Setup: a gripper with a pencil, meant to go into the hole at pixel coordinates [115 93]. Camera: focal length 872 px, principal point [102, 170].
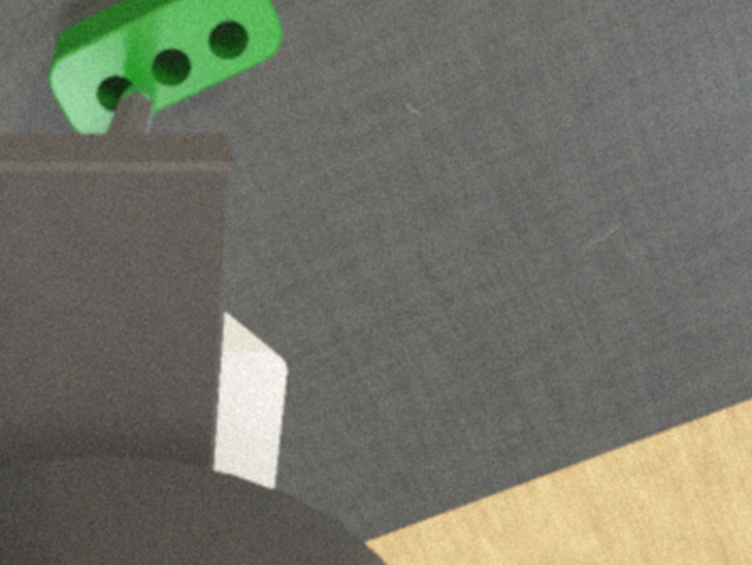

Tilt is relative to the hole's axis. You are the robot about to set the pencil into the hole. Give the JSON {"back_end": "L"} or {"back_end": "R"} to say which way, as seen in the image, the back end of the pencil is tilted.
{"back_end": "L"}
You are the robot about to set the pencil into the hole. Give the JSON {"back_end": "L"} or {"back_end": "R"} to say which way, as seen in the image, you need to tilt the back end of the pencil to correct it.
{"back_end": "R"}
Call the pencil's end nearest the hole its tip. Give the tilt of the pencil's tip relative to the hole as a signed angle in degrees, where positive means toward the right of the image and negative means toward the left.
+5°
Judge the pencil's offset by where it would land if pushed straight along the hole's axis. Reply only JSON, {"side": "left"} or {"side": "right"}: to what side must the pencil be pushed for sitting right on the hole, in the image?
{"side": "left"}
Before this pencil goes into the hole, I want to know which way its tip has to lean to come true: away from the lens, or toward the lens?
Toward the lens
